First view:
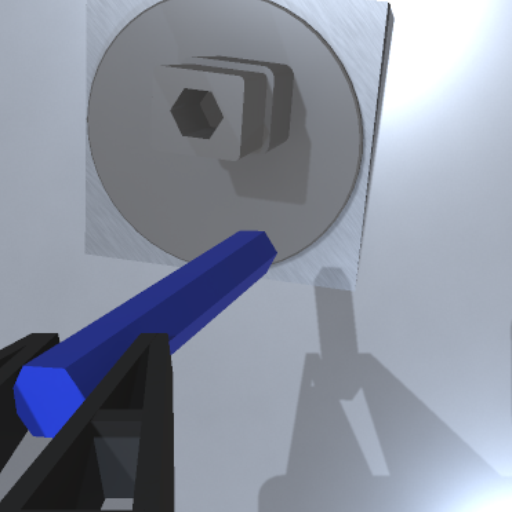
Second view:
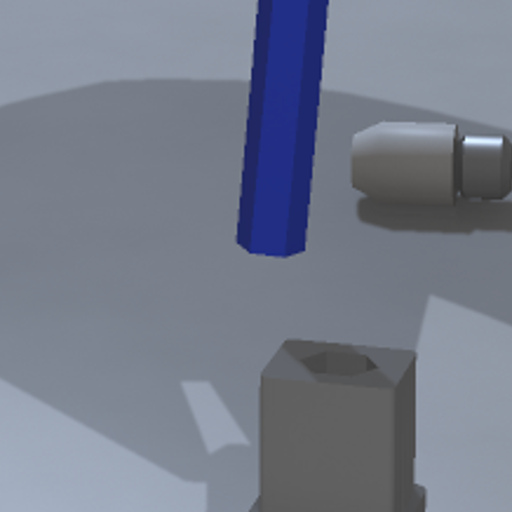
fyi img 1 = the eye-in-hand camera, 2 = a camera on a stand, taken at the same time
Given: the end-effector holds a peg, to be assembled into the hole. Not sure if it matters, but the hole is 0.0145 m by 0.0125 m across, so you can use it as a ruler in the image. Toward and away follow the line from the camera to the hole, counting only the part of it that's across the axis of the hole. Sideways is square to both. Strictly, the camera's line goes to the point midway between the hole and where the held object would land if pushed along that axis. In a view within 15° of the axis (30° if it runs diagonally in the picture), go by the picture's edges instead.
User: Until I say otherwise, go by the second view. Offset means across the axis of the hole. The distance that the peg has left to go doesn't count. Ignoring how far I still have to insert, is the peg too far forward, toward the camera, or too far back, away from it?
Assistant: It's too far back.
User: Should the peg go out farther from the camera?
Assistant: No
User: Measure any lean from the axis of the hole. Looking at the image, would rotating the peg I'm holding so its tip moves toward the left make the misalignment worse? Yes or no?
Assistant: Yes
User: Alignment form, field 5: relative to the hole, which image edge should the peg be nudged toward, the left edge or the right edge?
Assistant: Right edge
